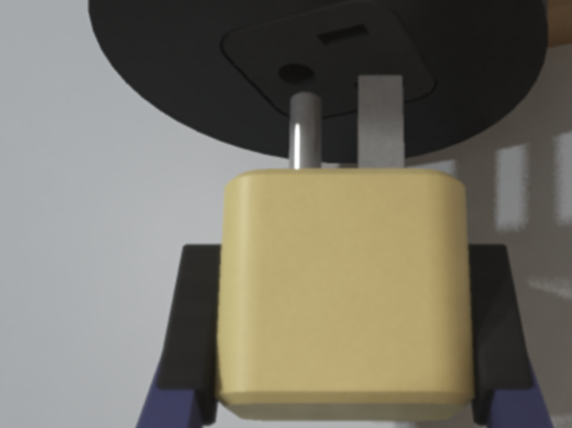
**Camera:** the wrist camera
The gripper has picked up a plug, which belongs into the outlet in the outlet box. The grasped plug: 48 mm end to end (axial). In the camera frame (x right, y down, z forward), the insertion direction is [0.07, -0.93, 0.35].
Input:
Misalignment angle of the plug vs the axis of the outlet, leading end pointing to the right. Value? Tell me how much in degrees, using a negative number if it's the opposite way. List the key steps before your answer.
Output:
Leading end at (344, 97)
30 mm back along its center line: (344, 287)
If it were straight, that would be at (329, 281)
The difference has a component of 15.7 px to the right
At about 7.1 px/mm, that's 15.7 / 7.1 = 2.2 mm
Its tail end leans asin(2.2 / 30) = 4° that way, so its leading end points to the left
=> -4
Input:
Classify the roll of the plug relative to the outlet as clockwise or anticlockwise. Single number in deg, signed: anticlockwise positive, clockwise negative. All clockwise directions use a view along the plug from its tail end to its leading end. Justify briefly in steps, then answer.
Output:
Across its leading end, its midline runs from (291, 97) to (398, 97)
Matched to the outlet, that would run from (297, 108) to (394, 86)
So it's rolled about 25° clockwise
=> -25
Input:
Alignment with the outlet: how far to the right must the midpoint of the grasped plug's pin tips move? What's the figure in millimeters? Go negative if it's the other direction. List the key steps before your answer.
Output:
Leading end at (344, 97), outlet at (330, 67)
Gap along the axis ≈ 3.8 mm
Pushed straight in, it lands at (346, 76)
Its miss has a component of 16.4 px to the right
Scale that way ≈ 6.53 px/mm
Offset = 16.4 / 6.53 = 2.5 mm
=> -2.5
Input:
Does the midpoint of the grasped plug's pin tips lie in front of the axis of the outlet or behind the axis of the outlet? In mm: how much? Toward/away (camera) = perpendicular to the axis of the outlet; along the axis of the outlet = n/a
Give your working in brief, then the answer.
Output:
Leading end at (344, 97), outlet at (330, 67)
Gap along the axis ≈ 3.8 mm
Pushed straight in, it lands at (346, 76)
Its miss has a component of 8.0 px away from the viewer
Scale that way ≈ 3.83 px/mm
Offset = 8.0 / 3.83 = 2.1 mm
=> Behind, 2.1 mm
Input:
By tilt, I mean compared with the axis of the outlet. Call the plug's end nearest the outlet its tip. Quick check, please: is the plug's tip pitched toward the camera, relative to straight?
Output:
Yes
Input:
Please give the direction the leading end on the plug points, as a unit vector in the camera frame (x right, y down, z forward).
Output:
[0.00, -0.96, 0.27]
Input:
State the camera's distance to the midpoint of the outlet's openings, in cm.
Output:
12.2 cm
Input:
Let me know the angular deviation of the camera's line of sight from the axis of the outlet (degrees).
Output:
55°
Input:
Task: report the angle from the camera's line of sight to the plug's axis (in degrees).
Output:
62°
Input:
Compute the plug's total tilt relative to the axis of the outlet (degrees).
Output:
6°
